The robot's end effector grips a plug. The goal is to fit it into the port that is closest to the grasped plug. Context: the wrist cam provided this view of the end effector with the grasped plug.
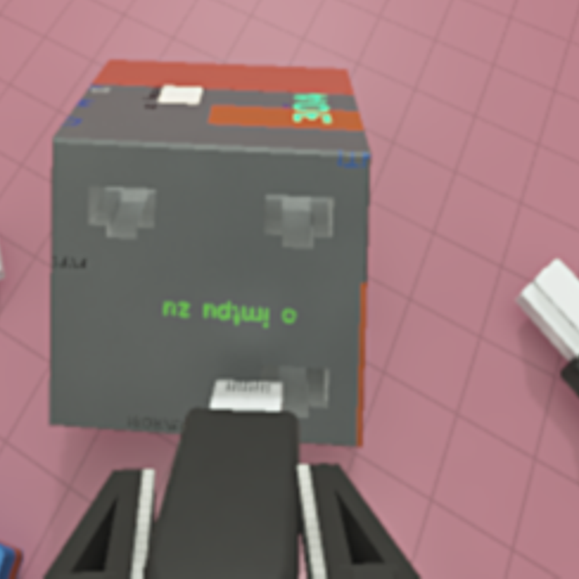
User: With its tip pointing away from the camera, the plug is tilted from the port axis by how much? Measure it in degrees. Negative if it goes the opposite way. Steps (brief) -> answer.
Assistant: If it were straight, the plug would be seen about 35° from end-on
It's seen about 25° from end-on
Its rear end leans 35 - 25 = 10° nearer to the camera, so its tip points further from the camera
Answer: 10

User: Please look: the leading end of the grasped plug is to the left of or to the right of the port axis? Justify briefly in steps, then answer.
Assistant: Tip at (249, 401), port at (294, 386)
Gap along the axis ≈ 4.8 mm
Pushed straight in, it lands at (250, 383)
Its miss has a component of 43.9 px to the left
Scale that way ≈ 5.5 px/mm
Offset = 43.9 / 5.5 = 8.0 mm
Answer: Left
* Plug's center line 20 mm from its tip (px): (240, 466)
